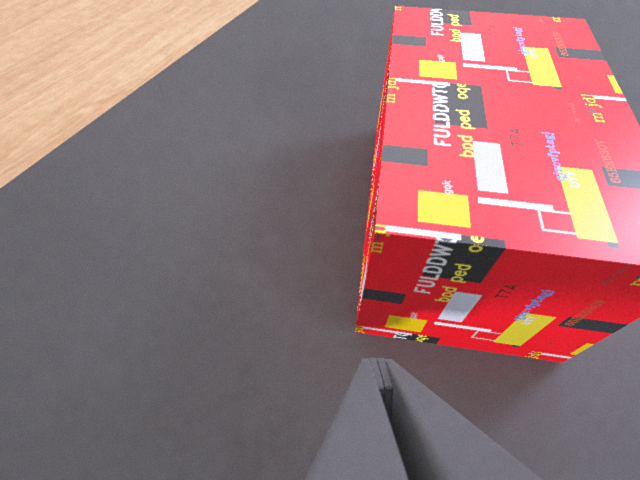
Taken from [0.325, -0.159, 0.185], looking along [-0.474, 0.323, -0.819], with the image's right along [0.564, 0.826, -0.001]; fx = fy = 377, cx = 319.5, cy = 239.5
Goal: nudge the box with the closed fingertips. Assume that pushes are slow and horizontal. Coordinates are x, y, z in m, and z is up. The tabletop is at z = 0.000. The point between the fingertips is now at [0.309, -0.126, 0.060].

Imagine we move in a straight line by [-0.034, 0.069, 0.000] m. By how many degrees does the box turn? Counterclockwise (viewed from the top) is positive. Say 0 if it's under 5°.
0

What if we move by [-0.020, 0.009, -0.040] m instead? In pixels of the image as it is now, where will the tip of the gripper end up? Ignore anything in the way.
[352, 356]

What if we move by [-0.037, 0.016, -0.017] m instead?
[343, 296]
